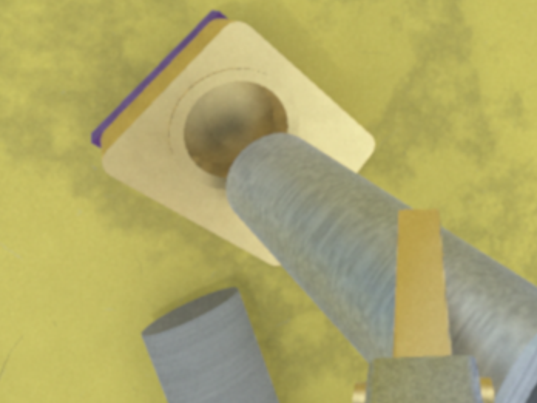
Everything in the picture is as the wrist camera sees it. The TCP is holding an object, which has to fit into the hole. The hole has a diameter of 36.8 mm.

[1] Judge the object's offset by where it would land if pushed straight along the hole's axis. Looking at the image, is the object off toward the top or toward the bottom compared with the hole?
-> It's off toward the bottom of the image.
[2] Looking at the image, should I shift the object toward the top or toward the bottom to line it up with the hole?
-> Shift it toward the top of the image.
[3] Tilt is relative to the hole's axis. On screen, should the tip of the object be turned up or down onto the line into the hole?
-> down
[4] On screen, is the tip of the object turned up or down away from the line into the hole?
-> up
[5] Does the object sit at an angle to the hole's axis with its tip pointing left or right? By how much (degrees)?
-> Left, 6°
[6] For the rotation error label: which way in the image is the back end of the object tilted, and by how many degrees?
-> Right, 6°
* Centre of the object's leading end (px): (274, 178)
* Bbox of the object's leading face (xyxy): [226, 133, 316, 222]
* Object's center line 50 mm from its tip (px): (348, 240)
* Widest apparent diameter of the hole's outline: 107 px
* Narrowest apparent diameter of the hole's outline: 95 px
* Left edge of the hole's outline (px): (183, 139)
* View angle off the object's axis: 34°
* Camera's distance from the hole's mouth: 18.3 cm
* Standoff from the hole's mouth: 11 mm
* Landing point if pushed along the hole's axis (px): (265, 169)
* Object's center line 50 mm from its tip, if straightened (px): (331, 236)
